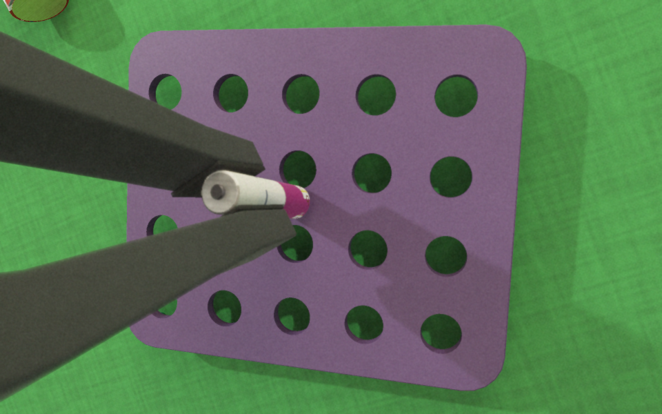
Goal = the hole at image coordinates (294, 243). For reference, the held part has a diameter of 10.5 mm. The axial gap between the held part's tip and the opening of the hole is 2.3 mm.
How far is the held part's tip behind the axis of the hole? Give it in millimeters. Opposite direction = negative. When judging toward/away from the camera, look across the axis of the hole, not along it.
-5.2
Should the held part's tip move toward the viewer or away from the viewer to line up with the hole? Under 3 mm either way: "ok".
away
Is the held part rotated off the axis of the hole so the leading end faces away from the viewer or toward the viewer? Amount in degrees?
4 degrees toward
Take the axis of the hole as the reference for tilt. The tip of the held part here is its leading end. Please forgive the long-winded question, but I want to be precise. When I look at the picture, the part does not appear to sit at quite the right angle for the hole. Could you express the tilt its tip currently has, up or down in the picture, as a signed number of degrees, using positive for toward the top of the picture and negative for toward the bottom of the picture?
-8°
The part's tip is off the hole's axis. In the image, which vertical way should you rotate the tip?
Up
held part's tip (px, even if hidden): (294, 202)
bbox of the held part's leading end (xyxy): [280, 186, 309, 218]
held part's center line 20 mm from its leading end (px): (266, 198)
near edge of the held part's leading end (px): (308, 197)
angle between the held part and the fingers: 4 degrees
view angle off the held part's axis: 24 degrees
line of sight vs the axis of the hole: 19 degrees
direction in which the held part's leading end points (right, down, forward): [0.34, 0.04, 0.94]
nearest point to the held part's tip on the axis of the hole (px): (292, 244)
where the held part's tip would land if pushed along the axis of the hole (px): (297, 201)
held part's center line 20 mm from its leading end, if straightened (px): (273, 206)
